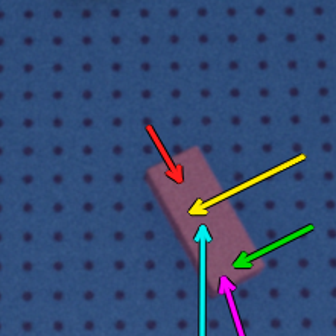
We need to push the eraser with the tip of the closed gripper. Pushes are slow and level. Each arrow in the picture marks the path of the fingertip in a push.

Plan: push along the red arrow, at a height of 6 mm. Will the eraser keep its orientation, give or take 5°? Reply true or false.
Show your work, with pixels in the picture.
The push goes from (148, 127) to (179, 180).
In the picture, it goes mostly down.
The center of mass is at (203, 222).
The push's line passes through the center of mass.
Pushing down, through the center of mass, slides it with almost no turn.
Answer: true
